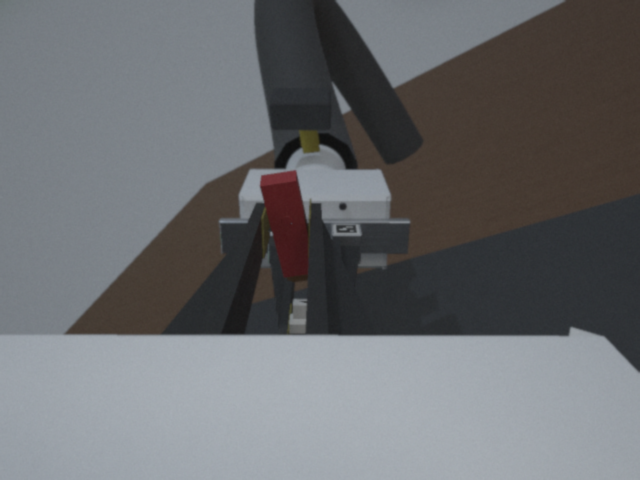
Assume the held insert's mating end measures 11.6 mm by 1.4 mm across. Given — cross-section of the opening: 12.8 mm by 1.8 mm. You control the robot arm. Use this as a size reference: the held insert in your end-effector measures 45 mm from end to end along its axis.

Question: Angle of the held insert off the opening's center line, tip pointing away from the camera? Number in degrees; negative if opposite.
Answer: 16
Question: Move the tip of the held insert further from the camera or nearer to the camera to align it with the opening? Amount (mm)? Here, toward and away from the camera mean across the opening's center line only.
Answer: 13.2 mm further
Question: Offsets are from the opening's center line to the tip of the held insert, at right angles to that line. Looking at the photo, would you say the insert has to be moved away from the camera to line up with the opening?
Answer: Yes
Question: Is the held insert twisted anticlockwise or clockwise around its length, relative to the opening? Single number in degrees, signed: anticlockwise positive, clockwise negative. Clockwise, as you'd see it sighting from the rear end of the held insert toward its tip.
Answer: 0
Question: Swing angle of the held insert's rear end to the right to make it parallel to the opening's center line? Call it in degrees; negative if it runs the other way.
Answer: 10
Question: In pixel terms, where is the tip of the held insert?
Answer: (302, 279)
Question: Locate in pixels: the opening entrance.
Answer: (312, 301)
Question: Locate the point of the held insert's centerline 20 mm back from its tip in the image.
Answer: (292, 238)
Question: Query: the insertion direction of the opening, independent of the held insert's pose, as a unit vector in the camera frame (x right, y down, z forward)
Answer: [0.00, 0.94, 0.35]
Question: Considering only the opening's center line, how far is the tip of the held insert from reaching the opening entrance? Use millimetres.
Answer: 16.1 mm
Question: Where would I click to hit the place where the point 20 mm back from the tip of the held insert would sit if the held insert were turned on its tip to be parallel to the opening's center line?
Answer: (302, 230)
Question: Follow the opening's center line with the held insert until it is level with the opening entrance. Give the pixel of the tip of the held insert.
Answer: (302, 317)
